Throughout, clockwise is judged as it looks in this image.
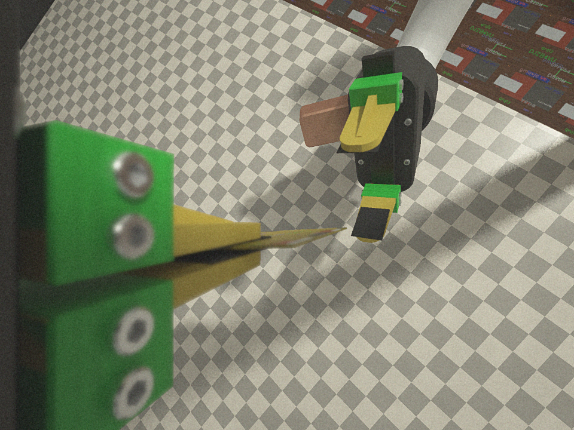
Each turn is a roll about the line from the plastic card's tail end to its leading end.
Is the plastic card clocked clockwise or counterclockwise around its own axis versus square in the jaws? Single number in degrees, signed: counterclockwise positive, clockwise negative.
4.0
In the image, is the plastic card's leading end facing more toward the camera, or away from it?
Away
